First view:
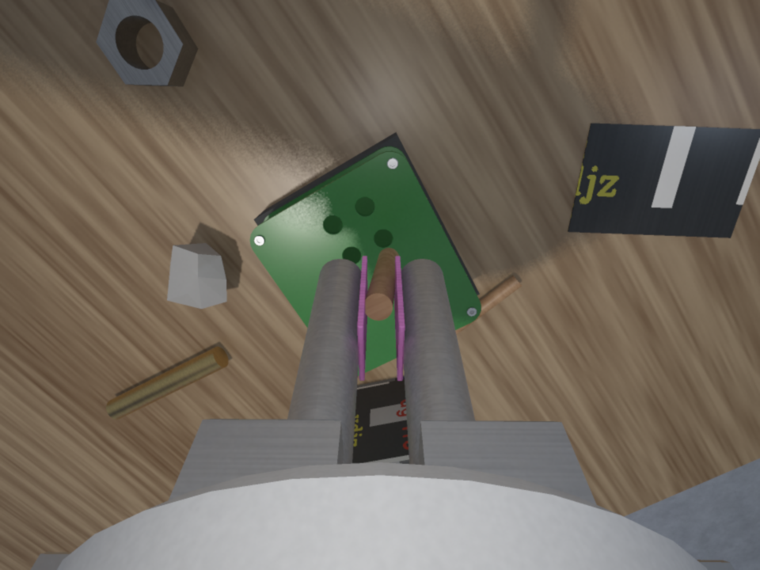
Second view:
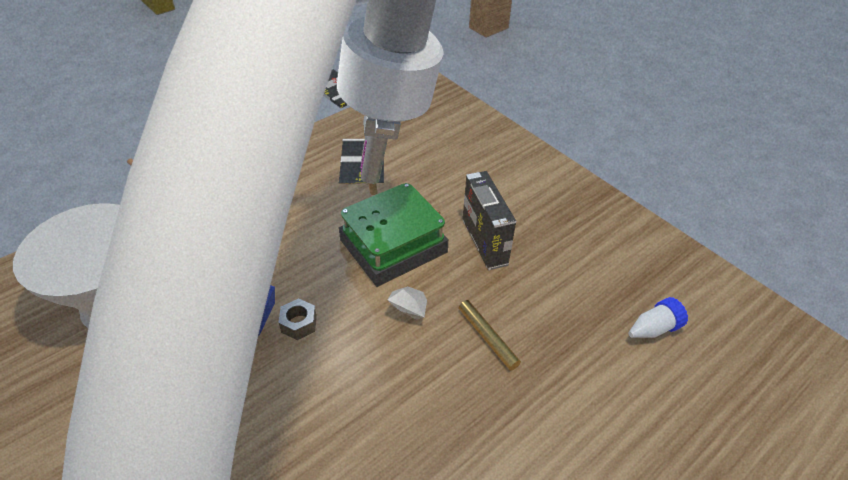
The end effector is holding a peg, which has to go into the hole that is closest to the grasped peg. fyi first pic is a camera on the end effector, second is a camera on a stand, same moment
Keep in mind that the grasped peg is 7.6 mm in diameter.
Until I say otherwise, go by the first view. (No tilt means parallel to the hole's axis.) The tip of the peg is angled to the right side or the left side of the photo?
It is angled to the right side.
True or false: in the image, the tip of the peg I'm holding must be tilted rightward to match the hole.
False
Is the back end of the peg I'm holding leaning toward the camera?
Yes.
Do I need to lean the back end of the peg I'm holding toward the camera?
No.
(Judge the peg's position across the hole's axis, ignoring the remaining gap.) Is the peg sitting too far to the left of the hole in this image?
No
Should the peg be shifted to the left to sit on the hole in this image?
Yes
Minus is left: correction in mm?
-2.0 mm
